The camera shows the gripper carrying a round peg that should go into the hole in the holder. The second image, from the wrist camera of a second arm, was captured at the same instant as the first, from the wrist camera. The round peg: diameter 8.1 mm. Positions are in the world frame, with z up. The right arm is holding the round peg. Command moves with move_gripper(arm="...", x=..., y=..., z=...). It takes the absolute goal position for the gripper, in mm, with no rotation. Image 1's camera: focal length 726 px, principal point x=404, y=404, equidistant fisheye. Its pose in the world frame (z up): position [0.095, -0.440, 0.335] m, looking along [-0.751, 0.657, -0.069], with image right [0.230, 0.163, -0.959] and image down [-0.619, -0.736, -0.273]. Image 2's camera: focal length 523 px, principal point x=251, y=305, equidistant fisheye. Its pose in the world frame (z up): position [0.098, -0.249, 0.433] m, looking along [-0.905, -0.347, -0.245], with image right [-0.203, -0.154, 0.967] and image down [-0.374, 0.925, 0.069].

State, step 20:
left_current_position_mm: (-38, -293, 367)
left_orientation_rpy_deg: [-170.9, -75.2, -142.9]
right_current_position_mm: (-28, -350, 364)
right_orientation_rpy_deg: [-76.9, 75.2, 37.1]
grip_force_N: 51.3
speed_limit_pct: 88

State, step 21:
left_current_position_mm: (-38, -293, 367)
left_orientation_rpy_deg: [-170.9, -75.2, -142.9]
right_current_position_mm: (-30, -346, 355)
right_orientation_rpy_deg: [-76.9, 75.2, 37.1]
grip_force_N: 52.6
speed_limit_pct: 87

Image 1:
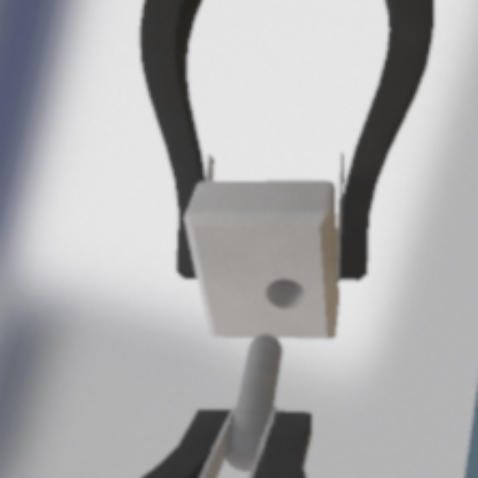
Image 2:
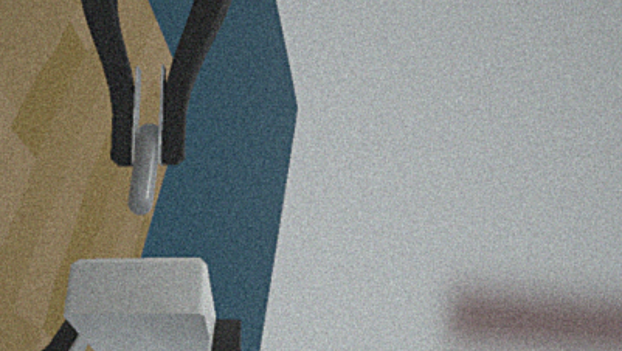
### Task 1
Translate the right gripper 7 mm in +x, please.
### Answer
move_gripper(arm="right", x=-23, y=-346, z=355)
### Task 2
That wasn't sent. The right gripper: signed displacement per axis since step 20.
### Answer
(-2, 4, -9)
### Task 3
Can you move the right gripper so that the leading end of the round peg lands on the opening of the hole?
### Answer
move_gripper(arm="right", x=-37, y=-322, z=357)
